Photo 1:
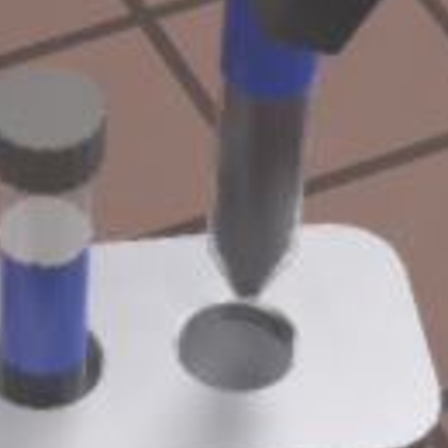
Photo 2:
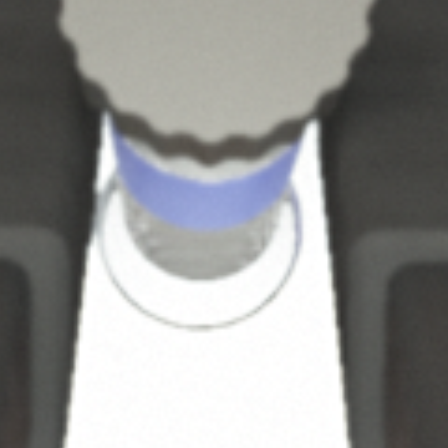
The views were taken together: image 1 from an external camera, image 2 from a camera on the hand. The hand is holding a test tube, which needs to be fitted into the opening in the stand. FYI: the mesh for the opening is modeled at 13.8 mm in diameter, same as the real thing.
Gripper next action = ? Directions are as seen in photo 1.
It's lined up and straight, so guide it straight in.
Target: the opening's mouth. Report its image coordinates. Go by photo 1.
(236, 342)
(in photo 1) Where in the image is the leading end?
(246, 295)
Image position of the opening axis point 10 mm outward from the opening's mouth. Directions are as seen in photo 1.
(241, 288)
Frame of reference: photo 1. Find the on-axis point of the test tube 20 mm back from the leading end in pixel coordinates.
(257, 179)
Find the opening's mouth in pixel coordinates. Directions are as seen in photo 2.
(199, 226)
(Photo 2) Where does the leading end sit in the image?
(200, 221)
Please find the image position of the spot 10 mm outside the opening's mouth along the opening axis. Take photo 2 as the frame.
(199, 208)
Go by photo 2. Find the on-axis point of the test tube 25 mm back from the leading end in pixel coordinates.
(203, 168)
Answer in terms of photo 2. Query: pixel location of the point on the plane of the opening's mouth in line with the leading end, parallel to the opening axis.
(200, 236)
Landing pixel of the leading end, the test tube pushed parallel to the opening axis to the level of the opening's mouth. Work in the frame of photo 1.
(241, 341)
